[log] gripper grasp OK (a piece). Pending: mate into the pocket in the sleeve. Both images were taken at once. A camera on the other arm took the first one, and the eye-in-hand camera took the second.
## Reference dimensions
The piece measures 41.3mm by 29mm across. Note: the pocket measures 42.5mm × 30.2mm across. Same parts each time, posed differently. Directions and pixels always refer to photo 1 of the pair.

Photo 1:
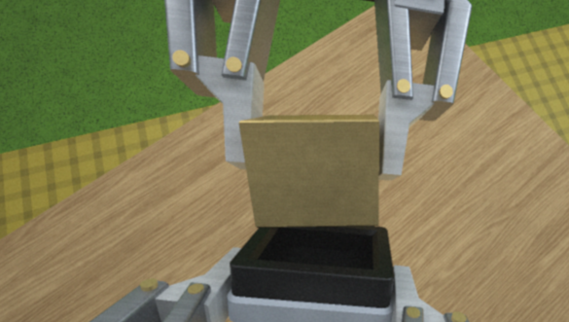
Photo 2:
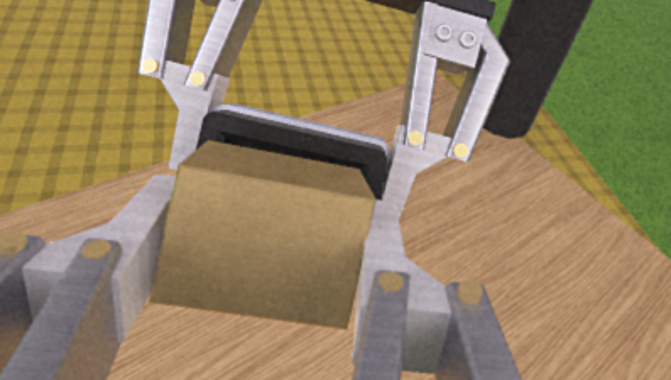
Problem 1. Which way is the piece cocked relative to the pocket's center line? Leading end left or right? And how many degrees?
right, 6°
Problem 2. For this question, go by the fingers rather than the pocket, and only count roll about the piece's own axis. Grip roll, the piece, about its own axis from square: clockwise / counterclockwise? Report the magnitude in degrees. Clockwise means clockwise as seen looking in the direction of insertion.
clockwise, 5°

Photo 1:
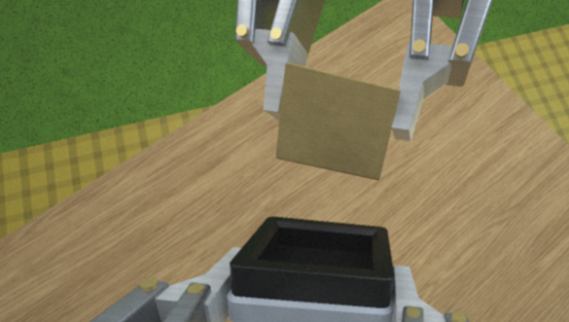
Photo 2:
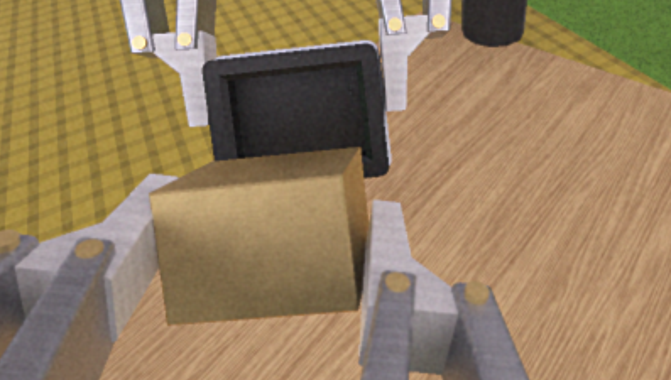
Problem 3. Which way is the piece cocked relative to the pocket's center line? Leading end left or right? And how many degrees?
left, 6°
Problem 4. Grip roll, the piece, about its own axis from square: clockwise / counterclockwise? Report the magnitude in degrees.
counterclockwise, 14°
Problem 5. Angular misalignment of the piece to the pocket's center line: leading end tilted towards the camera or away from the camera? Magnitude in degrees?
away, 1°

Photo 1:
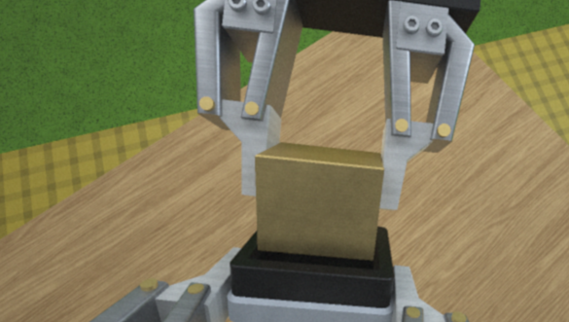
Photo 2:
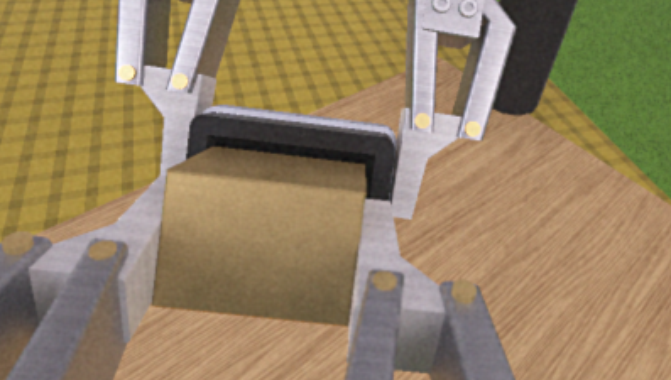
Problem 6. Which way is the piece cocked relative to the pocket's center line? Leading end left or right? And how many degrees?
0°
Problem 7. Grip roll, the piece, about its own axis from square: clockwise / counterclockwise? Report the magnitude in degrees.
0°
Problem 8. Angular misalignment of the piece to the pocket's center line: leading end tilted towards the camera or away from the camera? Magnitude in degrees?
0°

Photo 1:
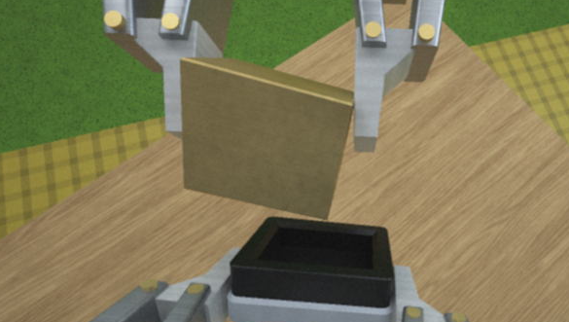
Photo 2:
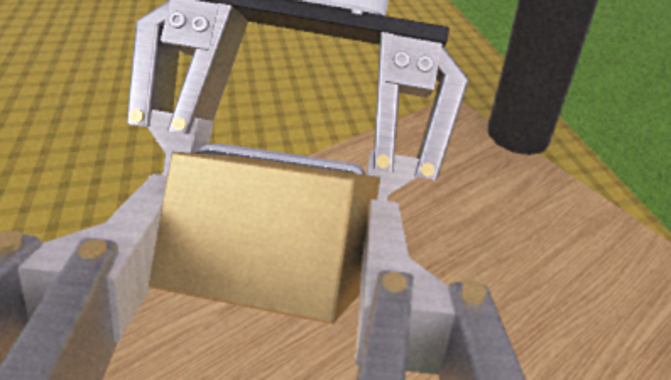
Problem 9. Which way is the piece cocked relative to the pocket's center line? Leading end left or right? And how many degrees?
left, 7°
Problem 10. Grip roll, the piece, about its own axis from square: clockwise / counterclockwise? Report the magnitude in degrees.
clockwise, 1°
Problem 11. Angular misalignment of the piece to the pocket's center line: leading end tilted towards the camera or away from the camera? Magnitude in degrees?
away, 8°
